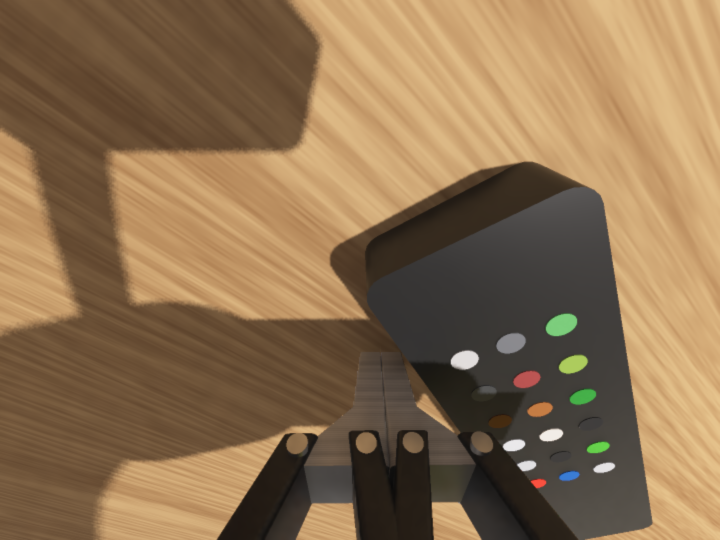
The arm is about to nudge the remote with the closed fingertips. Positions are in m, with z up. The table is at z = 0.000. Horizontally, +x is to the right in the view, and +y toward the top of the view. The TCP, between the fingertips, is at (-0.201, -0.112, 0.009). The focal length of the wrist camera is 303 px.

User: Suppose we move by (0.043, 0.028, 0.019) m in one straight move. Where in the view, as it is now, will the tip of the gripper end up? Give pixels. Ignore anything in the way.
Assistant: (584, 357)

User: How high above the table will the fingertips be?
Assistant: 0.028 m

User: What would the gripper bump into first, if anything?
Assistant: The remote

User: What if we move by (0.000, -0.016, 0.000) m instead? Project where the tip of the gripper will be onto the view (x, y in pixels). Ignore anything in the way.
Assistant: (377, 403)

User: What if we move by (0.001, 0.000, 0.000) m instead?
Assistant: (383, 372)

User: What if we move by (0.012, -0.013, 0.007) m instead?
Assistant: (417, 415)

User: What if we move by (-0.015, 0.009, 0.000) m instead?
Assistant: (330, 353)

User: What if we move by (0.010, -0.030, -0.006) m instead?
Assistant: (402, 409)
